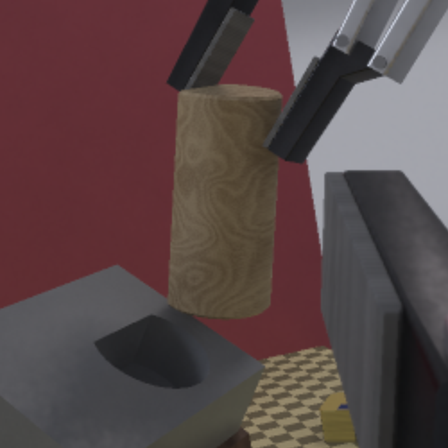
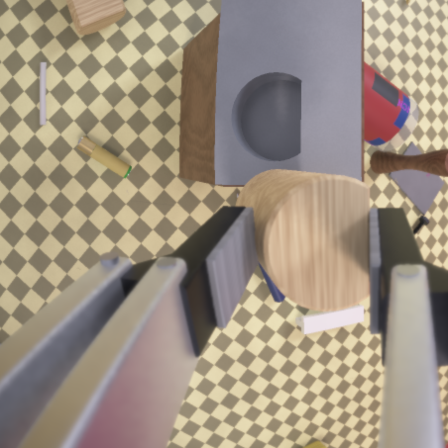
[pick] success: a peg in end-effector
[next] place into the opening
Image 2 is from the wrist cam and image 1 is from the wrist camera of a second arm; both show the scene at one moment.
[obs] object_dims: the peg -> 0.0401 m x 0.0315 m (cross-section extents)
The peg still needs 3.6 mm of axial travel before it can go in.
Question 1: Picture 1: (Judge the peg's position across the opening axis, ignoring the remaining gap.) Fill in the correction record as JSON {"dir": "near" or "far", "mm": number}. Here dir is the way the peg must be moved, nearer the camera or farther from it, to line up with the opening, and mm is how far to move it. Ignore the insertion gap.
{"dir": "near", "mm": 42}
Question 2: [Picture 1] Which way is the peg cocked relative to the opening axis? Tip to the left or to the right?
Right
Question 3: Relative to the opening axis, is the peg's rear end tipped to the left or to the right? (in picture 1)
Left
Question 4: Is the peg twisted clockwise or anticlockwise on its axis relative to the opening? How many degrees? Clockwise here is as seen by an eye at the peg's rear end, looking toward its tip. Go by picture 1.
0°
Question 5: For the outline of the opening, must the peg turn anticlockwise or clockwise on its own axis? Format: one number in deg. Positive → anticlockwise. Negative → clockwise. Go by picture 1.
0
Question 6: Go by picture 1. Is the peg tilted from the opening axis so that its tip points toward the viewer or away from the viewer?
Toward
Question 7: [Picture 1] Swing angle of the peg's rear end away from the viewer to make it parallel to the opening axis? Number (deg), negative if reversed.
-7
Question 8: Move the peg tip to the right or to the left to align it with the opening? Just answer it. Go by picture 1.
Left
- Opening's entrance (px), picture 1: (151,347)
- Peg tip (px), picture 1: (216,301)
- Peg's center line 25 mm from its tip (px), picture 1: (220,235)
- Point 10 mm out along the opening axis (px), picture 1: (160,322)
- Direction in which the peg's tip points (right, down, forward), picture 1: [-0.05, 1.00, 0.07]
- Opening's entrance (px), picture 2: (274,116)
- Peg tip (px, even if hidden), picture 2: (278,212)
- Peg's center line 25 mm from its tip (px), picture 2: (290,220)
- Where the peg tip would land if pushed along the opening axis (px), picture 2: (279,211)
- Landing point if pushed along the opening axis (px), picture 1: (213,309)
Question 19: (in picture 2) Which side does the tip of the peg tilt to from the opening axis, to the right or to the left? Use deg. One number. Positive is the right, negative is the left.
-19
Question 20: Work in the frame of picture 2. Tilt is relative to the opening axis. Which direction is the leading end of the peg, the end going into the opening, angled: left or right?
left
